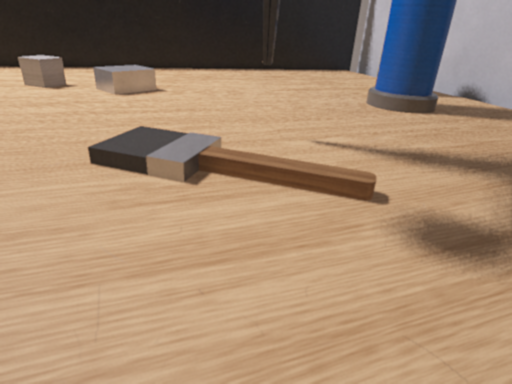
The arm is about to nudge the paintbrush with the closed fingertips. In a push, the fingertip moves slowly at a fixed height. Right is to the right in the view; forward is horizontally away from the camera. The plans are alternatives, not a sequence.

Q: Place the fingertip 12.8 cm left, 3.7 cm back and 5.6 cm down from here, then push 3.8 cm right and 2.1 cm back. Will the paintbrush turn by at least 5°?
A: No.

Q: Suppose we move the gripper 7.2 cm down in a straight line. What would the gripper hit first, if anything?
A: The table

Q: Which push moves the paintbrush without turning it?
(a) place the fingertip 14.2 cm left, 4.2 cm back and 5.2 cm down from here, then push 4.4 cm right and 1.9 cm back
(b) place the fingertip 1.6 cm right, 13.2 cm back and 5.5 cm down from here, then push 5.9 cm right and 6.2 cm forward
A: (a)

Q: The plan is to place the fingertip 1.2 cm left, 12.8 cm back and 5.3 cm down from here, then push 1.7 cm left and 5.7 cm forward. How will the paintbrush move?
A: It slides, and turns counterclockwise by about 20° (seen from above).

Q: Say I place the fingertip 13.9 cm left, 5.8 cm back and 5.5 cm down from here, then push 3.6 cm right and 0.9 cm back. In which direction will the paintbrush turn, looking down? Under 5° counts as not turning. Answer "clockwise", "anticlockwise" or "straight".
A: straight

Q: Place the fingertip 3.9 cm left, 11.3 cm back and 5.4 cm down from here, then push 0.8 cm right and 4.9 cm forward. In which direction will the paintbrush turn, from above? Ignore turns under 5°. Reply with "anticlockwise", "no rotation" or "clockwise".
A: anticlockwise

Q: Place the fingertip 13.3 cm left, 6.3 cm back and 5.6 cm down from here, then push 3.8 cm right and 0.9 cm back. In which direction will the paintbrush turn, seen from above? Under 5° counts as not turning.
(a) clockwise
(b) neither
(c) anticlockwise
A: b

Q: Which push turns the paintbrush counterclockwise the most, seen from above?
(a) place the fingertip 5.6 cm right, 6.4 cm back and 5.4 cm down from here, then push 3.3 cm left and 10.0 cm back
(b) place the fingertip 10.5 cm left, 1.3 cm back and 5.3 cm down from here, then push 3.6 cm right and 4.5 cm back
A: (b)

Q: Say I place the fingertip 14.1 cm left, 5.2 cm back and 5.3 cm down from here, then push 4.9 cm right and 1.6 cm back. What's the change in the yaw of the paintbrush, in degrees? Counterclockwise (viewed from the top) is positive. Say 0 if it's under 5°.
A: 0

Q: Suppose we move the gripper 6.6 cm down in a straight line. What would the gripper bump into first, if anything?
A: The table
